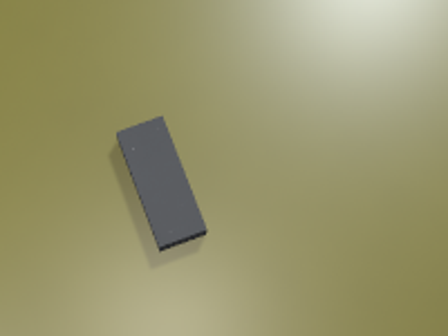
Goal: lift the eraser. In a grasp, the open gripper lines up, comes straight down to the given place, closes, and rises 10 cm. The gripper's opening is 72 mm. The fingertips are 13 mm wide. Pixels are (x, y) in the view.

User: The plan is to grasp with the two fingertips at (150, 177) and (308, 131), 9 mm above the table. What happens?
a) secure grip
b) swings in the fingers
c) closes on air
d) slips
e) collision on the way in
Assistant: e
